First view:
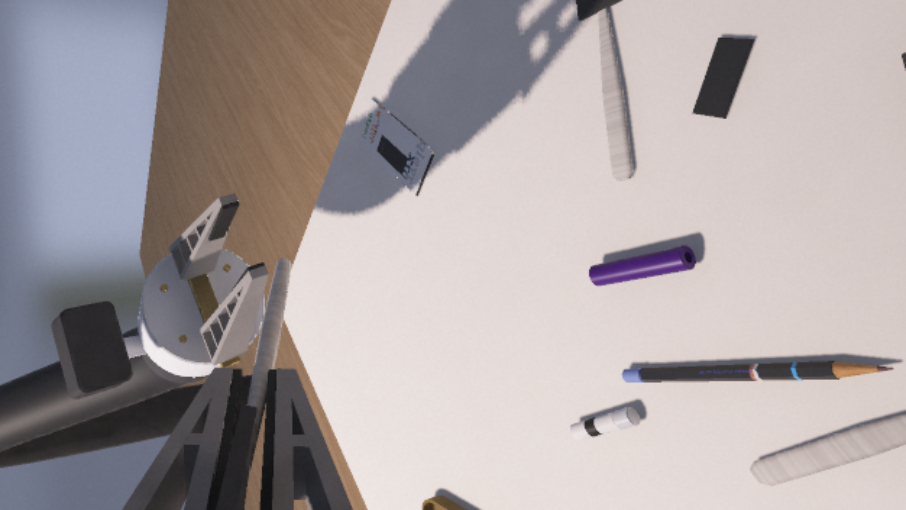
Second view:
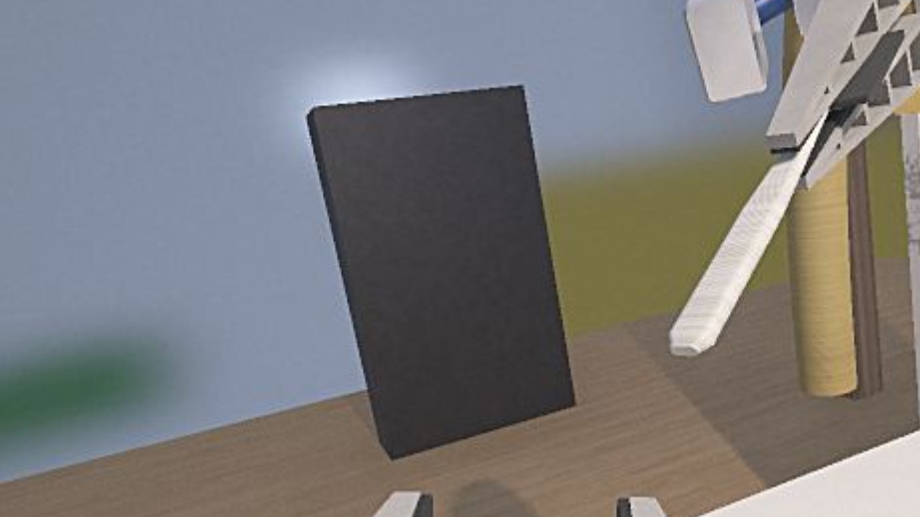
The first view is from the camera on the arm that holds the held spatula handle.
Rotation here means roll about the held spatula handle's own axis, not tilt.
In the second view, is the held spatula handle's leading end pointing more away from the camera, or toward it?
Toward
